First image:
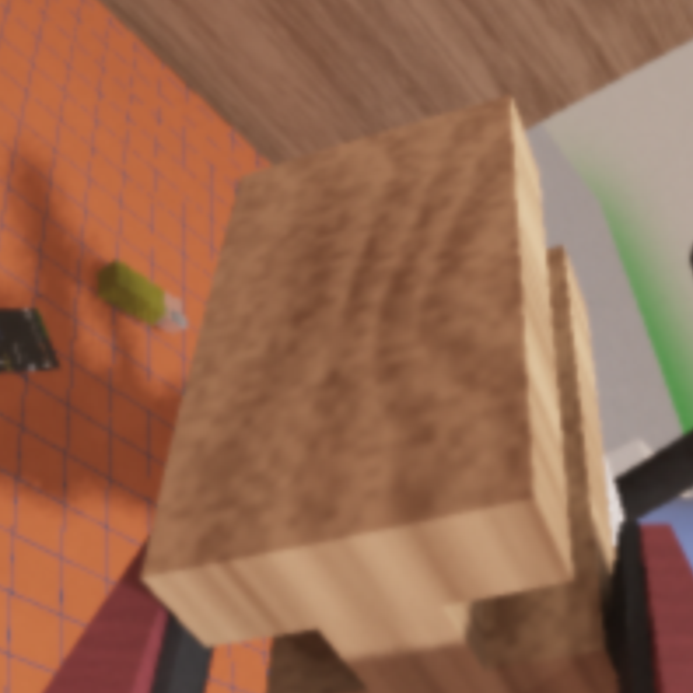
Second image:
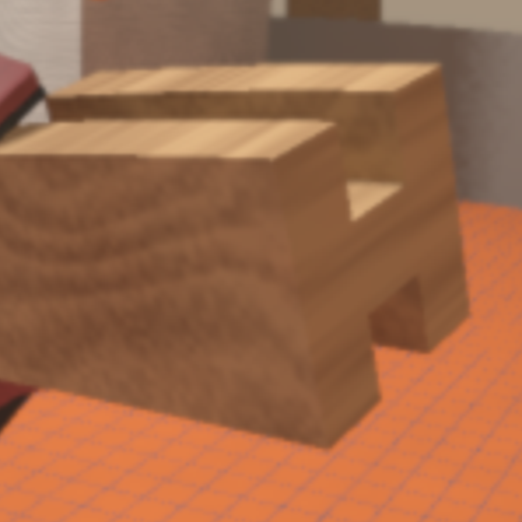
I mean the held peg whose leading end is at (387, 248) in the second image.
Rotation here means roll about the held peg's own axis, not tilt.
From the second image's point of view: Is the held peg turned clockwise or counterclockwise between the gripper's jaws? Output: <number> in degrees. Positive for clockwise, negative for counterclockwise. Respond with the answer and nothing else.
18
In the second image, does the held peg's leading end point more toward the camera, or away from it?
toward
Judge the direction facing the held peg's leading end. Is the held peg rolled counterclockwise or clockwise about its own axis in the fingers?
clockwise
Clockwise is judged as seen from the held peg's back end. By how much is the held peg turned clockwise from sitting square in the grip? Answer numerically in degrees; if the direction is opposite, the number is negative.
-18
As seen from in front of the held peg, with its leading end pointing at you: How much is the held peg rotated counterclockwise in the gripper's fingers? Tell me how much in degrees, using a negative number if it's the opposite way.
-18
